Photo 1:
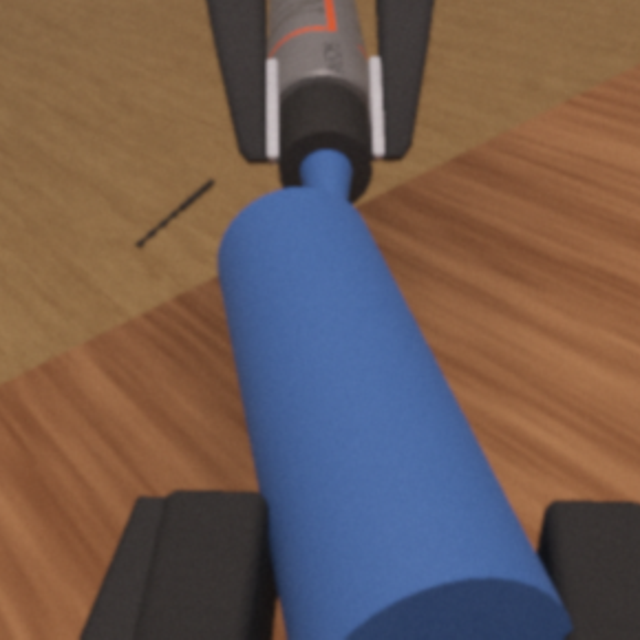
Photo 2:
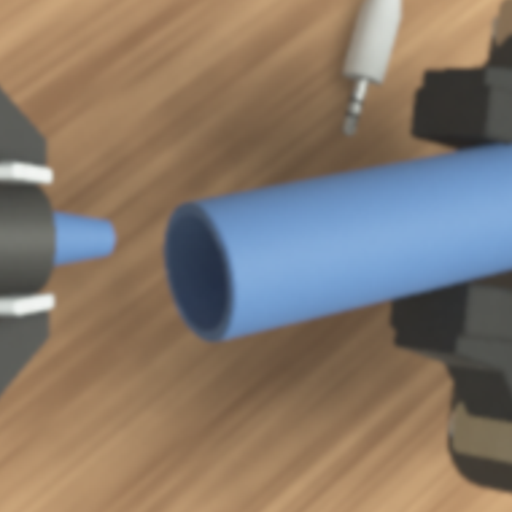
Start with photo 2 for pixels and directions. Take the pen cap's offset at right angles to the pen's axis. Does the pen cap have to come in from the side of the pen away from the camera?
No
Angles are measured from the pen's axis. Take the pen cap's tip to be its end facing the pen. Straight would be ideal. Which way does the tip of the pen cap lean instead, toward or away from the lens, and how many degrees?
Away from the lens, 5°
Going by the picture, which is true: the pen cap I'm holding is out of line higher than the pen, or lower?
lower
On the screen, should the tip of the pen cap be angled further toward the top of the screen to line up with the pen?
Yes
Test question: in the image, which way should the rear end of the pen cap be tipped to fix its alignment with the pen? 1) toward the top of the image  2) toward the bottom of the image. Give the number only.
2
